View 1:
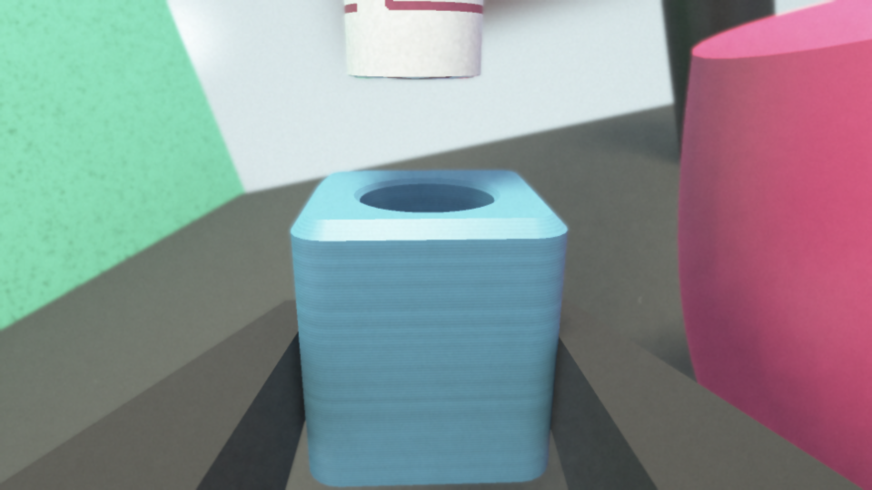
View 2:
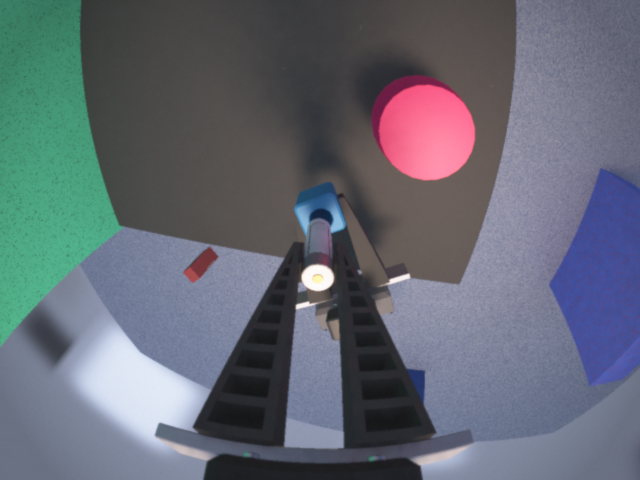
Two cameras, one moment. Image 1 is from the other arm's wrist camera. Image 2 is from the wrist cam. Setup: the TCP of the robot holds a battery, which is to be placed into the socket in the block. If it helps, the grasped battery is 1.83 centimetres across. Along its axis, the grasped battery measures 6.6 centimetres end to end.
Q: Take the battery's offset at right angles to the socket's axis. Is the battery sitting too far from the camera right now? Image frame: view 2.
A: Yes

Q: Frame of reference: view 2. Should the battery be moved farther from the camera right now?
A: No

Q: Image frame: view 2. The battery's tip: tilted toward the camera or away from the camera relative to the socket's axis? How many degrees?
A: 0°
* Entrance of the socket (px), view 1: (427, 193)
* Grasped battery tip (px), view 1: (414, 76)
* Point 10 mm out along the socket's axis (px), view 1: (427, 124)
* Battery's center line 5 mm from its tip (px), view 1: (414, 38)
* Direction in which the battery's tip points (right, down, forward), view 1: [0.00, 0.95, 0.32]
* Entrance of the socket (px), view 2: (321, 220)
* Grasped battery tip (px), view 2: (318, 229)
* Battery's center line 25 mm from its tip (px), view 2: (318, 244)
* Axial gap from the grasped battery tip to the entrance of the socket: 16.5 mm
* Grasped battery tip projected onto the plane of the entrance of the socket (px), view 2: (319, 220)
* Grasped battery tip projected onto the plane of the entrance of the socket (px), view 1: (415, 193)

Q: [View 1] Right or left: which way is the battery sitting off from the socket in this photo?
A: left

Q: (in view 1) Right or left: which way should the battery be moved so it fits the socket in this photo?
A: right
